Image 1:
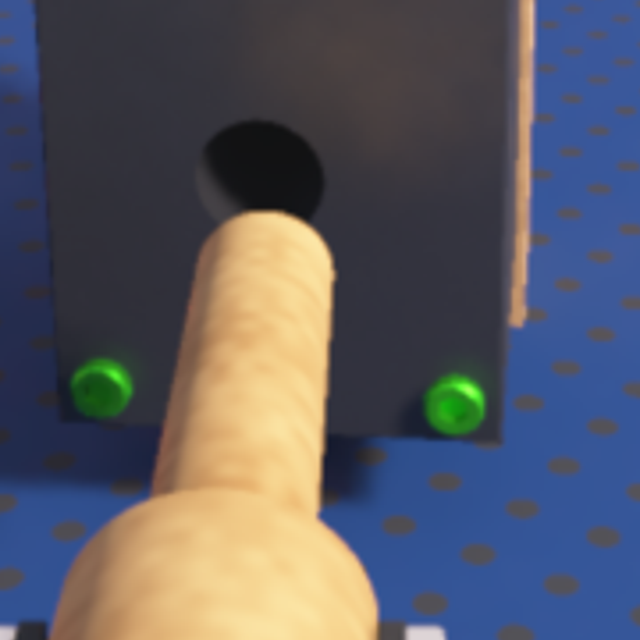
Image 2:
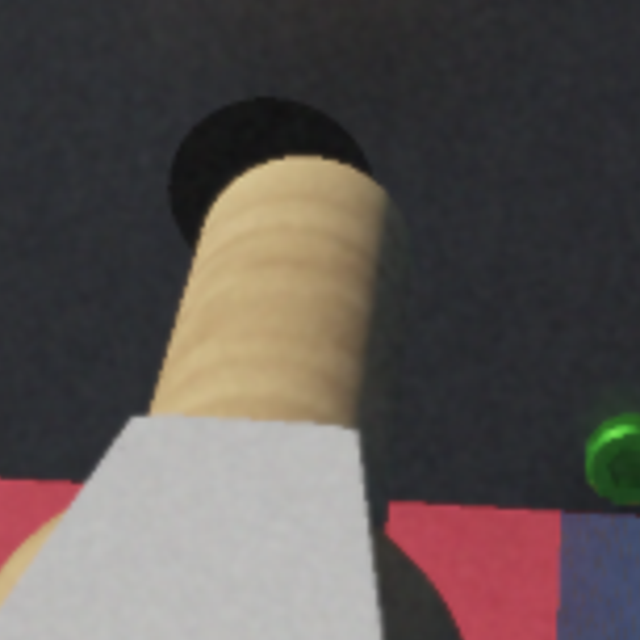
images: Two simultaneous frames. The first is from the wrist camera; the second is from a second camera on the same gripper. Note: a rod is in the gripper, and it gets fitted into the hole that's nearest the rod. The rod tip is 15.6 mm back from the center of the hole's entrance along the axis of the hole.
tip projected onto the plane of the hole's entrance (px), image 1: (285, 209)
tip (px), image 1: (264, 274)
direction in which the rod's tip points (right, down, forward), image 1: [0.00, -0.31, 0.95]
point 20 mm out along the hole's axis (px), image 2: (247, 327)
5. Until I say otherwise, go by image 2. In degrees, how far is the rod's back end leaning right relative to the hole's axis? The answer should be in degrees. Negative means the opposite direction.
-1
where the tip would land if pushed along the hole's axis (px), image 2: (322, 160)
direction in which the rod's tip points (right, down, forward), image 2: [0.00, -0.45, 0.89]
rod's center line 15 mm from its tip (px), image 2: (289, 350)
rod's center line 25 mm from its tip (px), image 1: (248, 399)
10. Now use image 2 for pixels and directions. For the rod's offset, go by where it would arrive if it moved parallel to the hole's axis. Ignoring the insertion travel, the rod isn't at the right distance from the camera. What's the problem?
It's too close to the camera.
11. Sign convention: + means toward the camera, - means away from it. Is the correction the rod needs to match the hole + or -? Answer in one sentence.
The correction is -.
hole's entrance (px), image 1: (260, 179)
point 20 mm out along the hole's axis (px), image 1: (230, 262)
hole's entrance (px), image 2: (271, 194)
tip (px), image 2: (307, 260)
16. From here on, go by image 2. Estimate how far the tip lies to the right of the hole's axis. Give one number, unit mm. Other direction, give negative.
3
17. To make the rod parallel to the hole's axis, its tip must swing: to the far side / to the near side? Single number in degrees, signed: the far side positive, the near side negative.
-5
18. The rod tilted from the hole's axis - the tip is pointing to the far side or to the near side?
far side
